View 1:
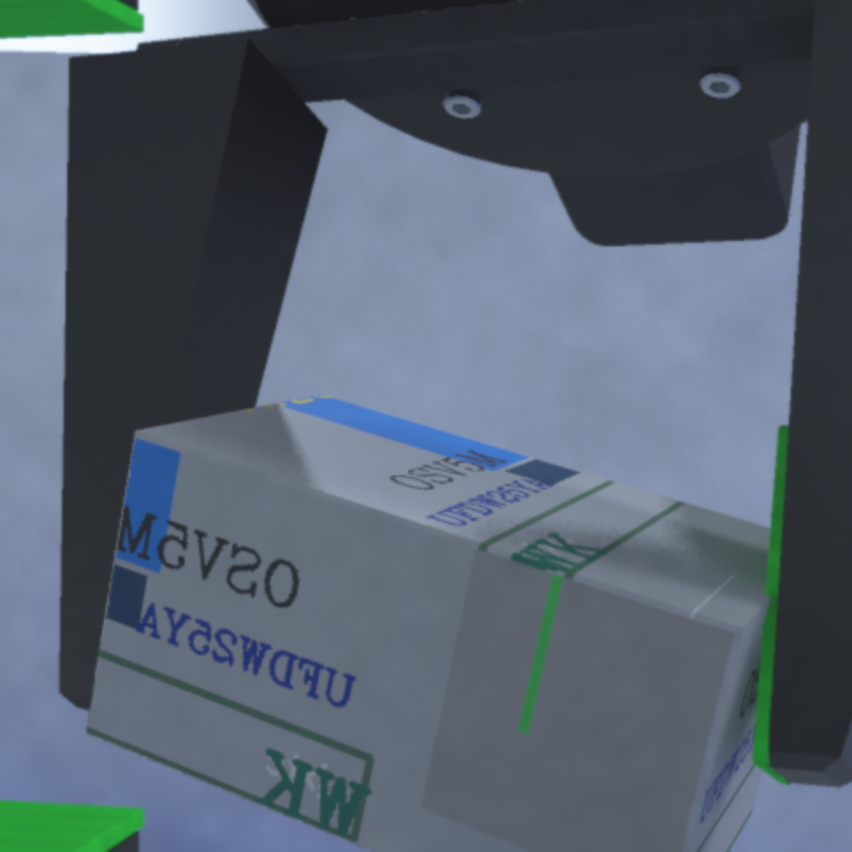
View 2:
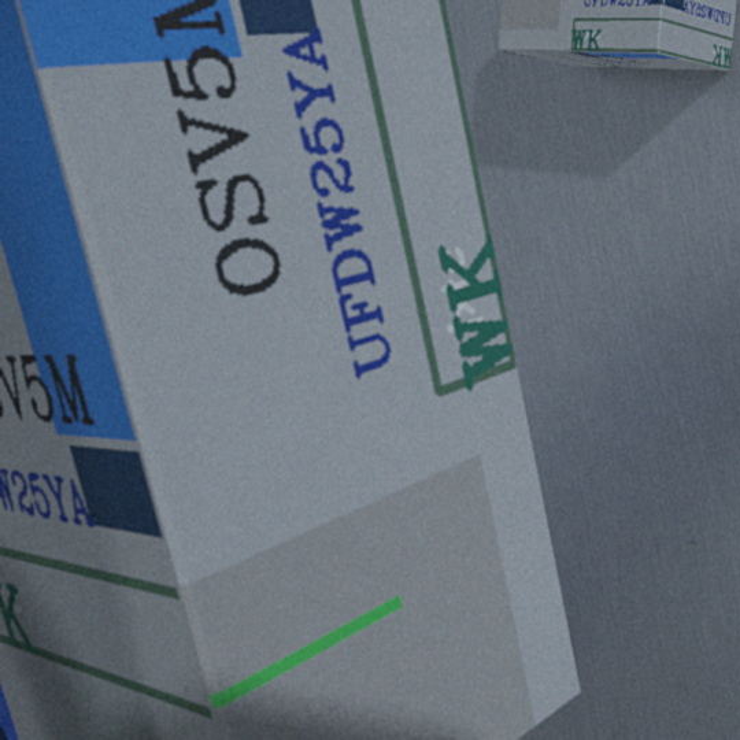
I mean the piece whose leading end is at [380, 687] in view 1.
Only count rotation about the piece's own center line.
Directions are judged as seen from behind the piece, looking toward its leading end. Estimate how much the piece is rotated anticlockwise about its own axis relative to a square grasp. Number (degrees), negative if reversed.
+15

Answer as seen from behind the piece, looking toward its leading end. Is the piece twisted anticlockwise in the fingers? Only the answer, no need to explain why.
yes

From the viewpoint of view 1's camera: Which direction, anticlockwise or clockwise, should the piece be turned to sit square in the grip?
anticlockwise

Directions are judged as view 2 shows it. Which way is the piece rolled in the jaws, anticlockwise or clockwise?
anticlockwise
